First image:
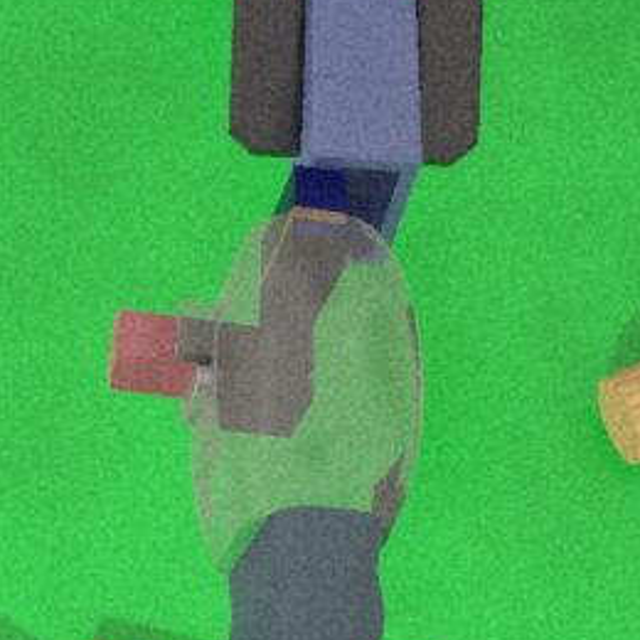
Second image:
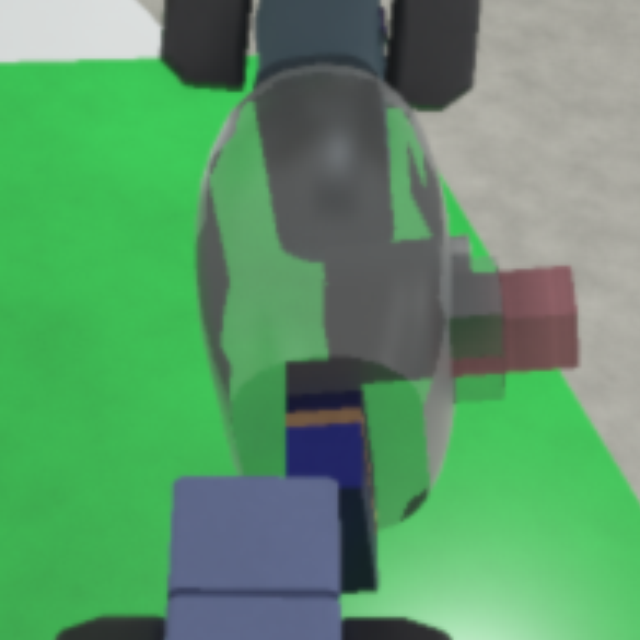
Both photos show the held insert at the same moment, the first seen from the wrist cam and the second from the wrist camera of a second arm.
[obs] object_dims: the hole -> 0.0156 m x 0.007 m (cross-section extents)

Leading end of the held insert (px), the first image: (301, 205)
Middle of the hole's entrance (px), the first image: (351, 214)
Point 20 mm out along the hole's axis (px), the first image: (354, 390)
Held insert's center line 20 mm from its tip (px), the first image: (300, 383)
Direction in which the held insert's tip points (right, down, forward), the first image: [0.02, -0.93, 0.37]
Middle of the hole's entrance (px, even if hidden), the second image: (255, 554)
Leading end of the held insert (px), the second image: (334, 543)
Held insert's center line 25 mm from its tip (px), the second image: (328, 273)
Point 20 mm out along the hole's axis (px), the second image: (258, 334)
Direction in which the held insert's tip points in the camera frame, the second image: [-0.03, 0.78, -0.62]
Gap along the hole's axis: 0 mm
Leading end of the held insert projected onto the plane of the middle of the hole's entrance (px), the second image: (334, 545)
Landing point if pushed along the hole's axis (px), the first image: (301, 204)
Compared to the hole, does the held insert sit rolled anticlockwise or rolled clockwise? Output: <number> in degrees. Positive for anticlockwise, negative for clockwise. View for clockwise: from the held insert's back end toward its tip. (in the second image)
-7.3
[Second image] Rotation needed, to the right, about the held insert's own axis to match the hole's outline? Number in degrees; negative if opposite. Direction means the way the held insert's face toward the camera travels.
7.3
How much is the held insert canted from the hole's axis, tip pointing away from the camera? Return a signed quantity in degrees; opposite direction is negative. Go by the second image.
0.0
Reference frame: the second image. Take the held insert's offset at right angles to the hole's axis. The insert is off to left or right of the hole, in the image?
Right
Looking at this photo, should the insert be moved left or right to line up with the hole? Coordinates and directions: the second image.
It should be moved left.
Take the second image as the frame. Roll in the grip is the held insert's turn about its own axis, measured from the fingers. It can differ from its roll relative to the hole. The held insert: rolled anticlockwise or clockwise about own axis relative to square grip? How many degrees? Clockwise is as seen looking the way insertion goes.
15.1 degrees clockwise
